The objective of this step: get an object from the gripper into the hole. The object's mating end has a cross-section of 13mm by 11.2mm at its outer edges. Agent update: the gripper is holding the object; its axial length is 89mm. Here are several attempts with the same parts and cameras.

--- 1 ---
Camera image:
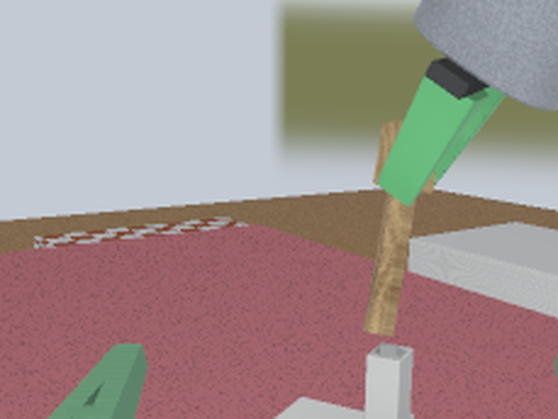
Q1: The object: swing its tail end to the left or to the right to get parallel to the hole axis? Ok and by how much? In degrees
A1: left, 7.0°
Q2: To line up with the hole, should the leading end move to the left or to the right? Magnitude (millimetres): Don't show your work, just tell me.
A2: right, 5 mm
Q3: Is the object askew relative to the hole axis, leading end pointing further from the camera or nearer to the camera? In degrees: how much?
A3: nearer, 17.7°

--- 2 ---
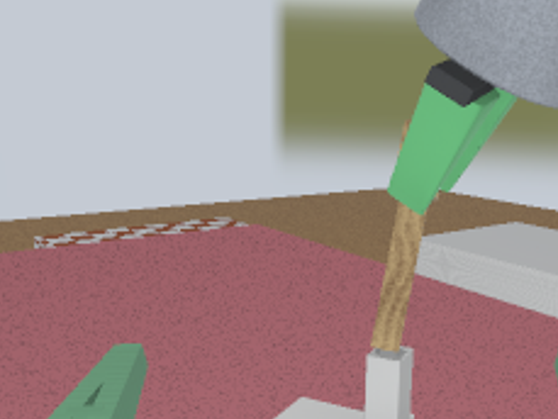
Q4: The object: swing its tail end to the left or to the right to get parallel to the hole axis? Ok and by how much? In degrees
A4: left, 8.6°
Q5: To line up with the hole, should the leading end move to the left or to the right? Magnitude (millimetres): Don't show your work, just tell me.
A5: right, 2 mm
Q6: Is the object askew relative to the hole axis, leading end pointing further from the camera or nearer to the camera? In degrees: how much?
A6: nearer, 13.3°

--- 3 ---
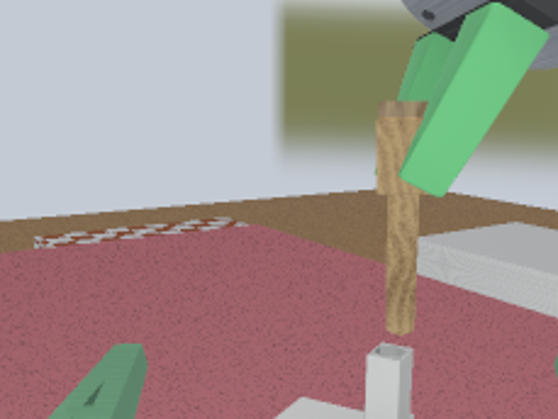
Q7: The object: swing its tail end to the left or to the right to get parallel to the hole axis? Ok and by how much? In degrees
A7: right, 1.3°
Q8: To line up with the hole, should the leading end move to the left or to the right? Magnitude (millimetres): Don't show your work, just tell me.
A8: left, 3 mm
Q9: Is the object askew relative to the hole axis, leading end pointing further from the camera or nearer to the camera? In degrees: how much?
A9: further, 17.7°

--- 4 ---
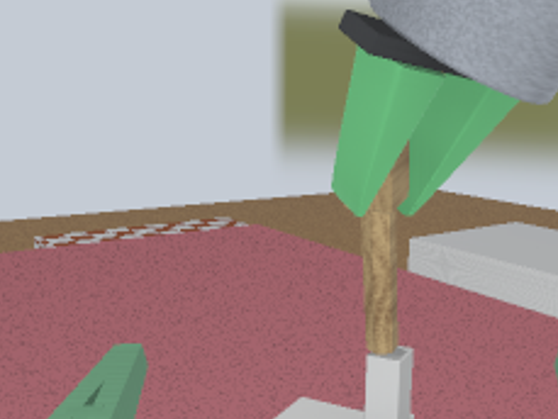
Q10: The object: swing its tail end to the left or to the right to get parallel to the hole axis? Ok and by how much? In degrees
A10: right, 3.5°
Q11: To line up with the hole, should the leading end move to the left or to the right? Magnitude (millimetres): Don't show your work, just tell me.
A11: right, 3 mm
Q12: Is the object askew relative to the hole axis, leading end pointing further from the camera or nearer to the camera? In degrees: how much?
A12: further, 12.1°

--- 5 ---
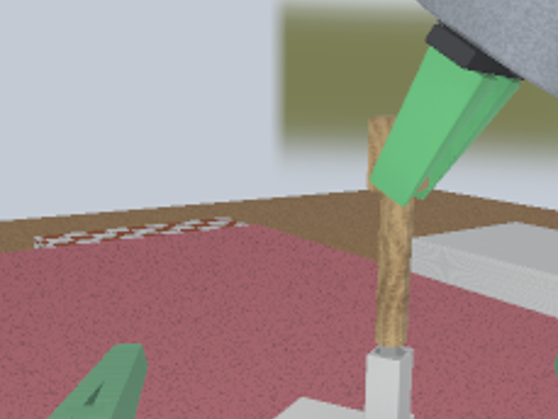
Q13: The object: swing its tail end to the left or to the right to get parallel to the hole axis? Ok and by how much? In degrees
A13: 0.0°
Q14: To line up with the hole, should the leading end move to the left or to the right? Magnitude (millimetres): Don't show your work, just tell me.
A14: 0 mm
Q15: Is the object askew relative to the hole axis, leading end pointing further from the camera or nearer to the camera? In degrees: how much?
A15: 0.0°

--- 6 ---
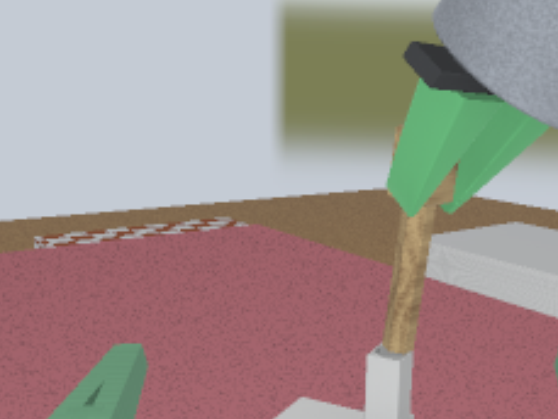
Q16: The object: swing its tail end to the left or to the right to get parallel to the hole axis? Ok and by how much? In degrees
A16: left, 5.2°
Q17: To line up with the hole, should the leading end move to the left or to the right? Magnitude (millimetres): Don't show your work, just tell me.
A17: left, 3 mm
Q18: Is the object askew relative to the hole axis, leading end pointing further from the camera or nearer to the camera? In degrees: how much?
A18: further, 2.4°

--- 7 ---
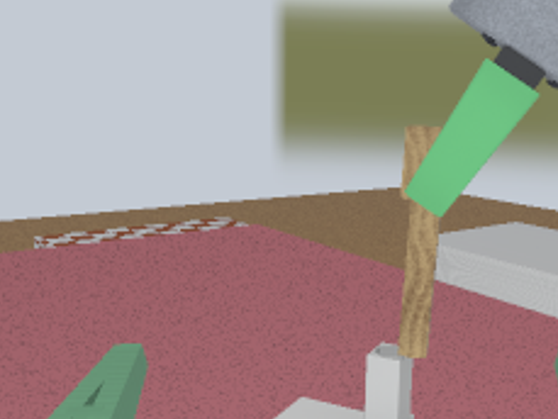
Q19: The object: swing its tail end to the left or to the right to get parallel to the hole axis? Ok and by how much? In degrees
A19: left, 2.1°
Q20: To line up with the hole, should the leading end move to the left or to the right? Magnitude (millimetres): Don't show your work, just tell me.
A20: left, 9 mm
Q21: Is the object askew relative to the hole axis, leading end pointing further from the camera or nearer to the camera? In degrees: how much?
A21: nearer, 4.9°

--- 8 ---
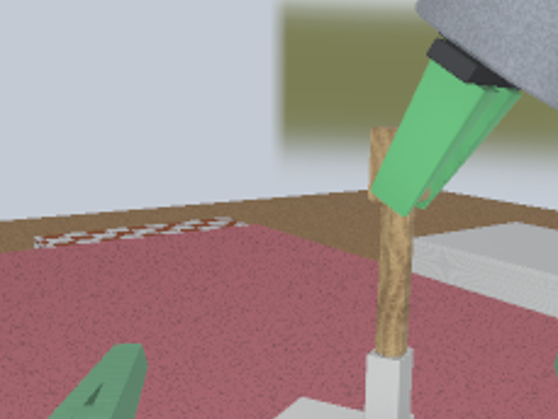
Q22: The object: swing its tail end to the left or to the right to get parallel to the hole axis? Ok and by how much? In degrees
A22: left, 0.4°
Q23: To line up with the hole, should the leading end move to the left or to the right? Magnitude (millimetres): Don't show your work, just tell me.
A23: 0 mm
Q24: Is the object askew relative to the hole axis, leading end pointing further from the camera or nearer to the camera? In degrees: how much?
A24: nearer, 0.1°
